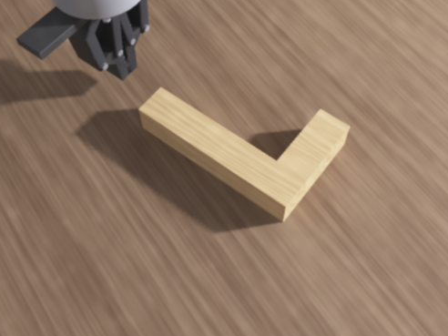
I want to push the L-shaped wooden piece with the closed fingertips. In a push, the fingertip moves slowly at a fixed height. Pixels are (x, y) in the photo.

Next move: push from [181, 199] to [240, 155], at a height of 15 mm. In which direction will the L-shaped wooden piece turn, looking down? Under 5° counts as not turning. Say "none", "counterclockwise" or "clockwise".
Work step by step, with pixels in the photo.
In the photo, it goes mostly right.
The center of mass is at [247, 152].
The push's line passes through the center of mass.
Pushing right, through the center of mass, slides it with almost no turn.
Answer: none
